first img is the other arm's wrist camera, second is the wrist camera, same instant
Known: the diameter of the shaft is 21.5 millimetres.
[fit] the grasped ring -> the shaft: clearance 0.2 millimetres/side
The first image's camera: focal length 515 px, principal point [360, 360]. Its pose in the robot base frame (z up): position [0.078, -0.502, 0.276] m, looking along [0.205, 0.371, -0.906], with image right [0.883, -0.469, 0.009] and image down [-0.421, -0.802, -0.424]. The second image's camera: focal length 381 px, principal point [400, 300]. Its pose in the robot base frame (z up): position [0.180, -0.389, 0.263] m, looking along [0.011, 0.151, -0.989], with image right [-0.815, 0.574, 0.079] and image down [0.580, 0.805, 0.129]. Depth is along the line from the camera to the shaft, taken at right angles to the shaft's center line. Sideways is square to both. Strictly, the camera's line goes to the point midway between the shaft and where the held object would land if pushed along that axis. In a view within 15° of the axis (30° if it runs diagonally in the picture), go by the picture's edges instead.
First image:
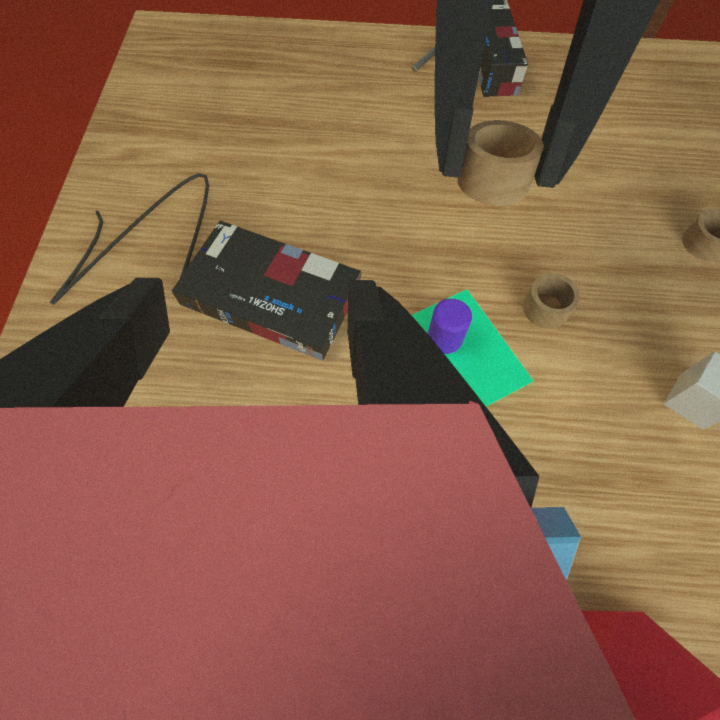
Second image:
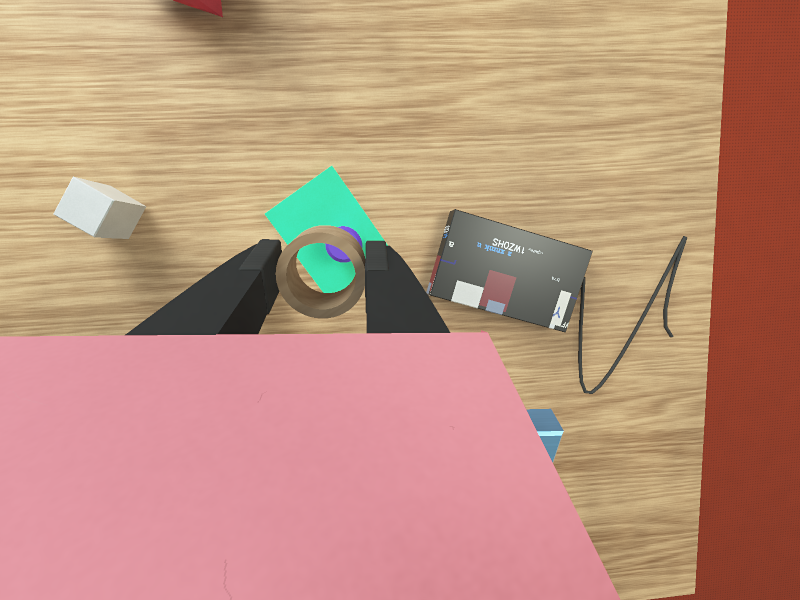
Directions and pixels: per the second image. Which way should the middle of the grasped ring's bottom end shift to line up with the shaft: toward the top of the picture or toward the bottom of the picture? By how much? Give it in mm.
8.5 mm up
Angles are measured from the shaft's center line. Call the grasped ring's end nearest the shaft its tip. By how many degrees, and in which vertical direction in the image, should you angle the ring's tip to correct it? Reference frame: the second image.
11° down
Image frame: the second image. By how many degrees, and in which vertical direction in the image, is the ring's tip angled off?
11° up
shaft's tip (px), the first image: [453, 313]
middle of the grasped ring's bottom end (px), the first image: [492, 183]
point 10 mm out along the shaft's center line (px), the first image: [456, 303]
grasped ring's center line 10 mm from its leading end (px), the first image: [499, 160]
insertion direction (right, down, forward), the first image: [-0.01, 0.42, 0.91]
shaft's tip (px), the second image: [343, 244]
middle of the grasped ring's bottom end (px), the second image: [326, 264]
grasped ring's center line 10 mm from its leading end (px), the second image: [323, 270]
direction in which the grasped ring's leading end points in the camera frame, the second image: [-0.08, -0.31, 0.95]
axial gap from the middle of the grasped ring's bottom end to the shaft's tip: 87.6 mm
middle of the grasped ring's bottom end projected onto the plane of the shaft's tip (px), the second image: [343, 258]
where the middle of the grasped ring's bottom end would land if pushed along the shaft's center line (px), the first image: [454, 299]
